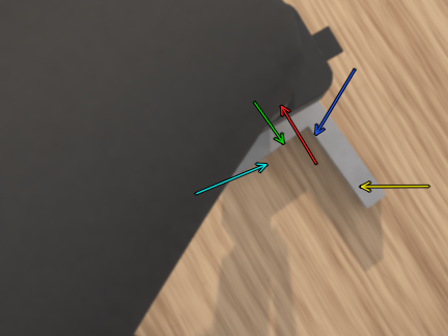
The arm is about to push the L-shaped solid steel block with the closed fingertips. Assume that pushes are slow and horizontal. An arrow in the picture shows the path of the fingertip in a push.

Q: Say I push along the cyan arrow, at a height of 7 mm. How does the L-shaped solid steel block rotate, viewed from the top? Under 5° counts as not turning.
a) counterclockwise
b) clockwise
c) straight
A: c
